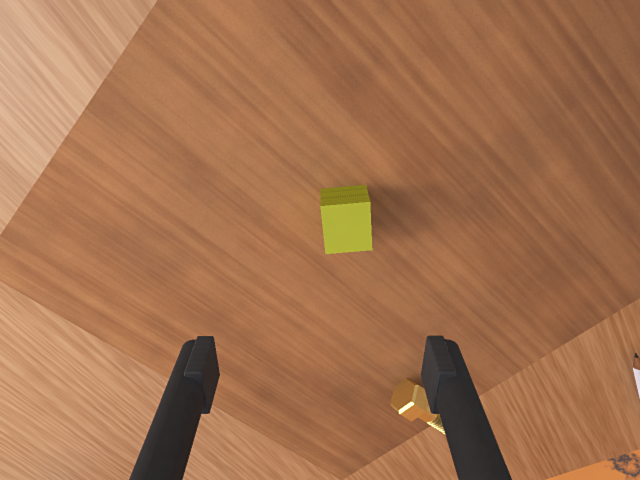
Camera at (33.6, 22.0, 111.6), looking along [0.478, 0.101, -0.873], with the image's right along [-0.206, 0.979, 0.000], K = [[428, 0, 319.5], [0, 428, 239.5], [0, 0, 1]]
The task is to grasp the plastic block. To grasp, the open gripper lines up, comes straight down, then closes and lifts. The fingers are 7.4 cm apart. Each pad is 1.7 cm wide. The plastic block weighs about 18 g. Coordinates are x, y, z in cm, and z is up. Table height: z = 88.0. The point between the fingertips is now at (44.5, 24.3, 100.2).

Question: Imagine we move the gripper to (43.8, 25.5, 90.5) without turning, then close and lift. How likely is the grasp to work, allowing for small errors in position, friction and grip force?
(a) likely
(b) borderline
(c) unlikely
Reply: b
